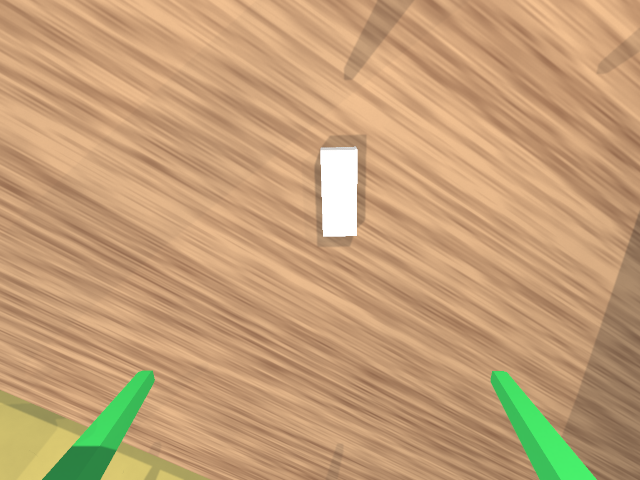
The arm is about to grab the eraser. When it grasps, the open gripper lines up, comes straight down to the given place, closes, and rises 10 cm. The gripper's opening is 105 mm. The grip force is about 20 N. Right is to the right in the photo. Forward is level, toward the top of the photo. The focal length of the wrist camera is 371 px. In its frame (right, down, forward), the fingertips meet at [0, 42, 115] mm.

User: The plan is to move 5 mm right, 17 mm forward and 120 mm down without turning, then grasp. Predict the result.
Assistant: The fingers miss it, and close on air.

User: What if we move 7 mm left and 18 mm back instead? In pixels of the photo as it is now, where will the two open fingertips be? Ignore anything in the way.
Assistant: [142, 417] and [460, 419]
